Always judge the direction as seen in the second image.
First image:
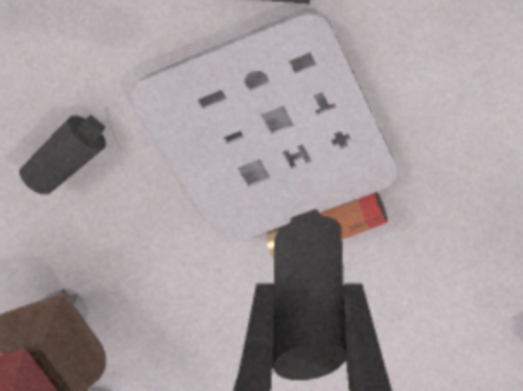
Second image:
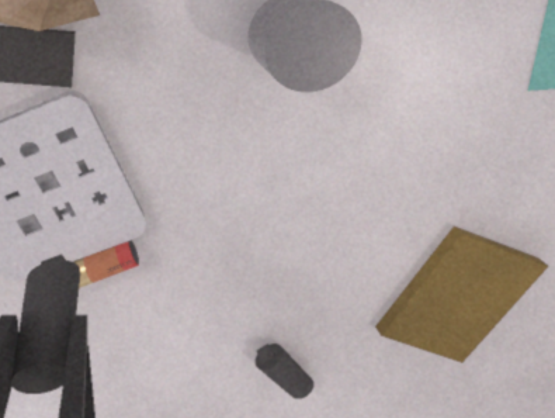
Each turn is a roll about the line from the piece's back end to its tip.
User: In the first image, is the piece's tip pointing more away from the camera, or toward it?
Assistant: Away
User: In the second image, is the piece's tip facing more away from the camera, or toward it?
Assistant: Away
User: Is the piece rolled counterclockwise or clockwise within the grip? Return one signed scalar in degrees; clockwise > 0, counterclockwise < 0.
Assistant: -26
